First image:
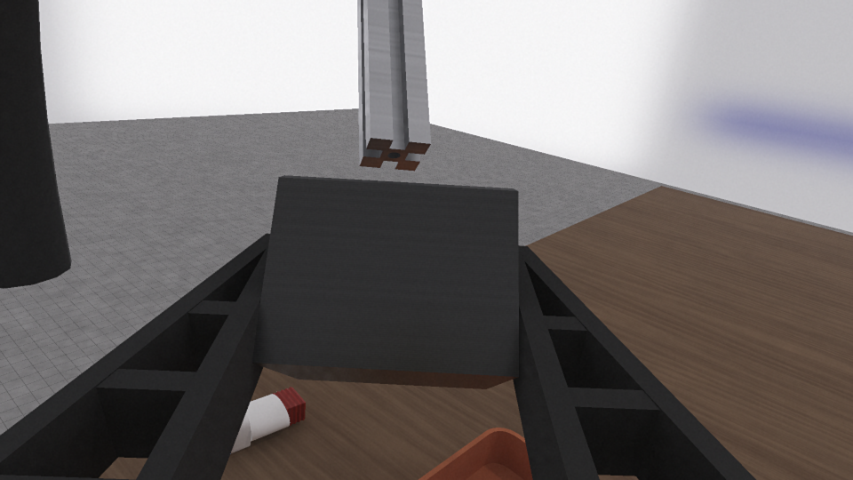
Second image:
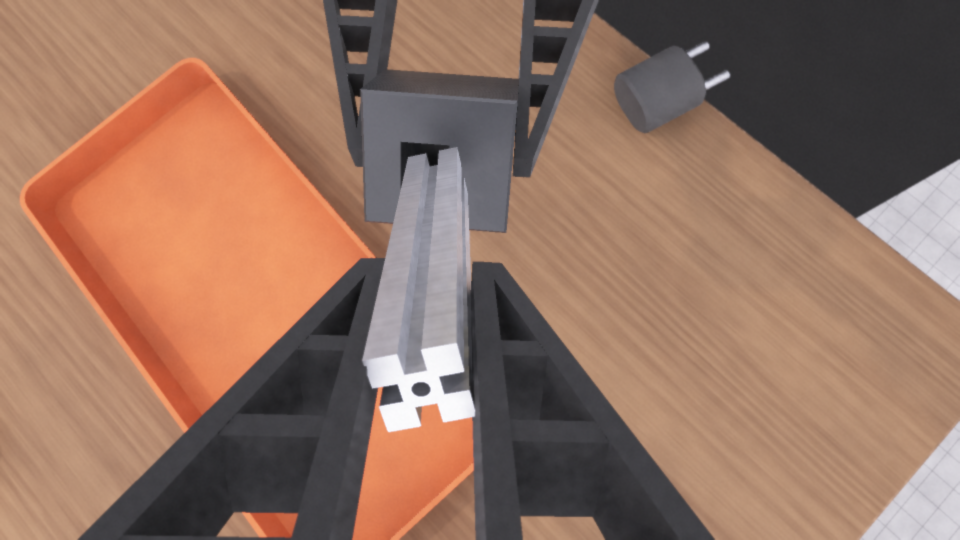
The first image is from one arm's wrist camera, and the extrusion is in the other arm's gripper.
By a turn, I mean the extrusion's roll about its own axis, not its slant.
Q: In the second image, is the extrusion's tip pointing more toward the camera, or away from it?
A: Away

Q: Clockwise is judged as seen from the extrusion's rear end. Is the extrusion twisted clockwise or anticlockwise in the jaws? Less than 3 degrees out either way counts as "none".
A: Anticlockwise
